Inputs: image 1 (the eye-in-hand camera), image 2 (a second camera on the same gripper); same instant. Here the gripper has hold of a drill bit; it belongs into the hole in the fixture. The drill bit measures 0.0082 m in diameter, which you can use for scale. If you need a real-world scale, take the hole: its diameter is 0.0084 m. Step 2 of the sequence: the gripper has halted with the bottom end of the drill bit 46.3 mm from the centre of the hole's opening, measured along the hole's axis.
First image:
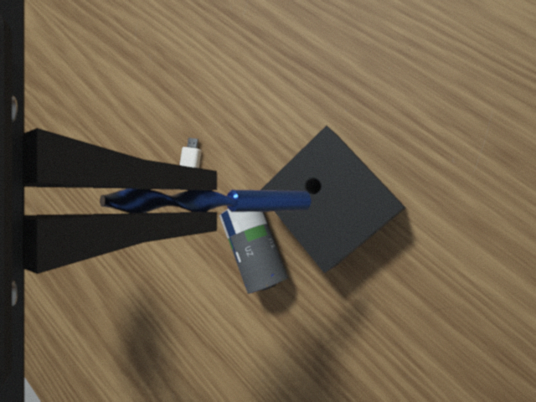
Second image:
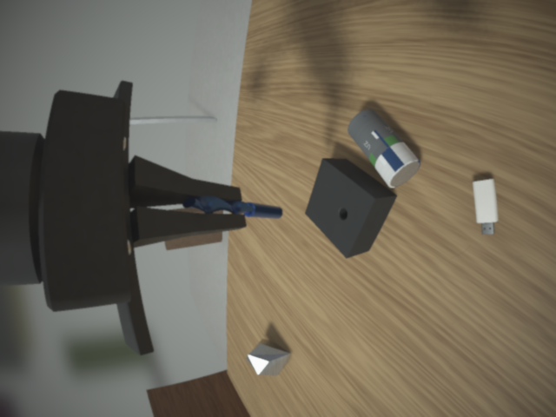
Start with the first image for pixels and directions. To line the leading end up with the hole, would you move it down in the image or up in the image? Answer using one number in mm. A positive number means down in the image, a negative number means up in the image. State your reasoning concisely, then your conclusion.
Leading end at (305, 200), hole at (313, 186)
Gap along the axis ≈ 46.3 mm
Pushed straight in, it lands at (332, 203)
Its miss has a component of 17.1 px down in the image
Scale that way ≈ 1.9 px/mm
Offset = 17.1 / 1.9 = 9.0 mm
Final answer: -9.0
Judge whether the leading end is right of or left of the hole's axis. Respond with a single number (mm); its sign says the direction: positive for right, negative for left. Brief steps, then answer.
Leading end at (305, 200), hole at (313, 186)
Gap along the axis ≈ 46.3 mm
Pushed straight in, it lands at (332, 203)
Its miss has a component of 18.9 px right
Scale that way ≈ 1.86 px/mm
Offset = 18.9 / 1.86 = 10.2 mm
Final answer: 10.2
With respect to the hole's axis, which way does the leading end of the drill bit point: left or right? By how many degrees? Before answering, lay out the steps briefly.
Leading end at (305, 200)
50 mm back along its center line: (189, 200)
If it were straight, that would be at (254, 196)
The difference has a component of 78.2 px left
At about 2.82 px/mm, that's 78.2 / 2.82 = 27.7 mm
Its tail end leans asin(27.7 / 50) = 34° that way, so its leading end points right
Final answer: right, 34°
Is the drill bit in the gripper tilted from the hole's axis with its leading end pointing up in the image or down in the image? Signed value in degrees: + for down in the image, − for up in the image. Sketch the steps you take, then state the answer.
Leading end at (305, 200)
50 mm back along its center line: (189, 200)
If it were straight, that would be at (254, 196)
The difference has a component of 2.5 px down in the image
At about 3.23 px/mm, that's 2.5 / 3.23 = 0.8 mm
Its tail end leans asin(0.8 / 50) = 1° that way, so its leading end points up in the image
Final answer: -1
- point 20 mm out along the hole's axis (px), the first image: (301, 183)
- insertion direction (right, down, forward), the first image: [0.39, 0.03, 0.92]
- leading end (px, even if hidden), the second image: (277, 212)
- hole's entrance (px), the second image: (342, 213)
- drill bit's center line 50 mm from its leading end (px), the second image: (230, 207)
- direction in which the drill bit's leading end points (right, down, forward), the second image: [0.46, 0.06, 0.89]
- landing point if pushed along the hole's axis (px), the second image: (331, 205)
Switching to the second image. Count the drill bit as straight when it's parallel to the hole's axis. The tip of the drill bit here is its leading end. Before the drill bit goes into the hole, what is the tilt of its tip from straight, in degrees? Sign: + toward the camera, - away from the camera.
-33°
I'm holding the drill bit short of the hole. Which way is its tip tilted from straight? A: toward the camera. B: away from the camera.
B
